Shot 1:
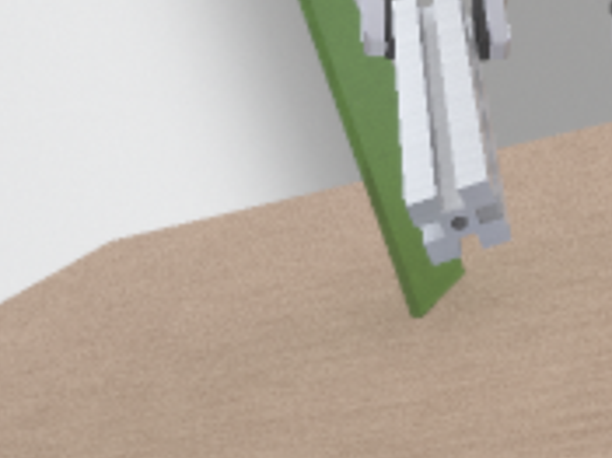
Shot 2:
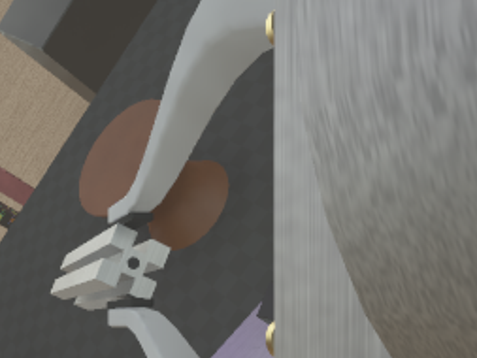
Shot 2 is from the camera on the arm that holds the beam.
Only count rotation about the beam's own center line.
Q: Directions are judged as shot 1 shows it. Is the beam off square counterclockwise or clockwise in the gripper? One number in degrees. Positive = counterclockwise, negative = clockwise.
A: +23
